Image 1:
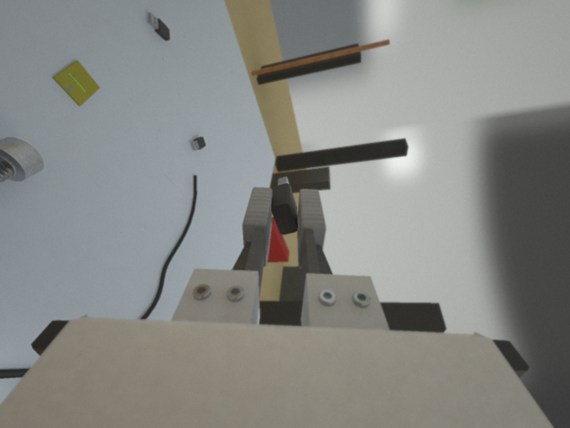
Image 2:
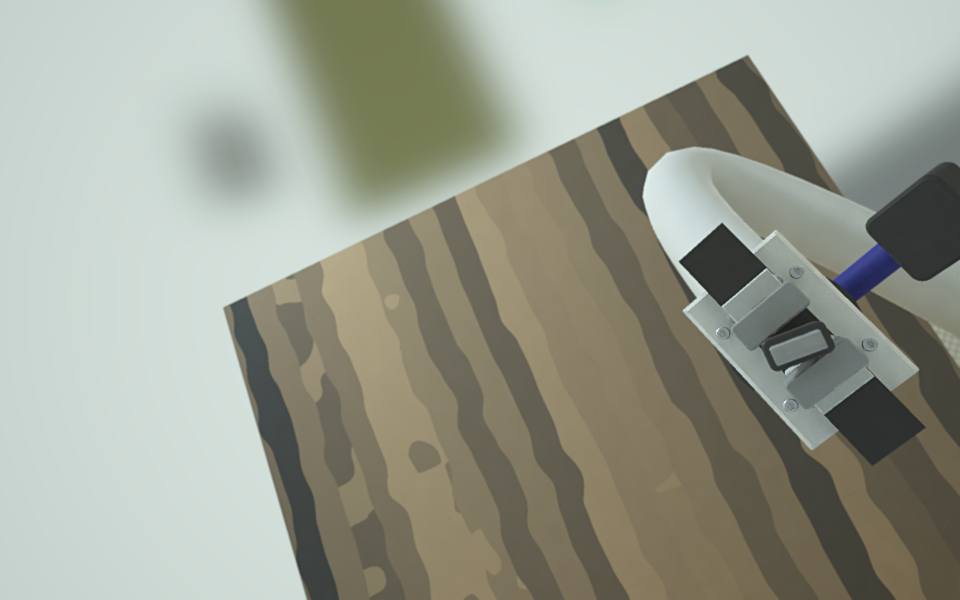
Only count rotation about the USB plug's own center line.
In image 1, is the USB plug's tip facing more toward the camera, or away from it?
Away
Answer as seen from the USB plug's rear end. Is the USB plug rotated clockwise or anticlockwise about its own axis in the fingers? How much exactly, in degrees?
Anticlockwise, 19 degrees
